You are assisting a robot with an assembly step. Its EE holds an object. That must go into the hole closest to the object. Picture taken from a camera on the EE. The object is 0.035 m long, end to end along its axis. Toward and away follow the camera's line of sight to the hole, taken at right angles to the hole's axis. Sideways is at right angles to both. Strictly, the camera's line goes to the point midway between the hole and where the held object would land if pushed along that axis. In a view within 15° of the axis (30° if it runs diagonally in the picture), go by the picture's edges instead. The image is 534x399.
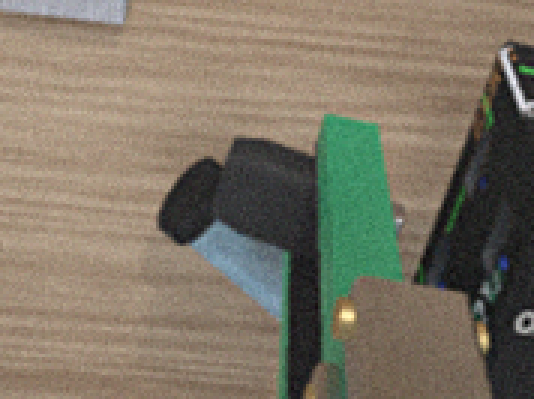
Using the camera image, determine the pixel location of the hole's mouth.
[437, 264]

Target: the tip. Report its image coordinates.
[395, 237]

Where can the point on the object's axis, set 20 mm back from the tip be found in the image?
[297, 202]

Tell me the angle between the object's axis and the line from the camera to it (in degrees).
82.3°

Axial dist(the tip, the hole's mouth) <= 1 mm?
no

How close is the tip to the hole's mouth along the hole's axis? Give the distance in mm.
9.8 mm

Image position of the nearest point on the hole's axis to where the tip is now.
[389, 255]

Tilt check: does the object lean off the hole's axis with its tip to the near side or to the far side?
near side

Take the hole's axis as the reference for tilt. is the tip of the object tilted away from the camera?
no

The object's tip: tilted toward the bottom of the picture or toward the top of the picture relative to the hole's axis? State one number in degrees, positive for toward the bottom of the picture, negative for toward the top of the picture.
+7.6

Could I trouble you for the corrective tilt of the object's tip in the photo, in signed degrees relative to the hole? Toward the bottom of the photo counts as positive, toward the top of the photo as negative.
-7.6°
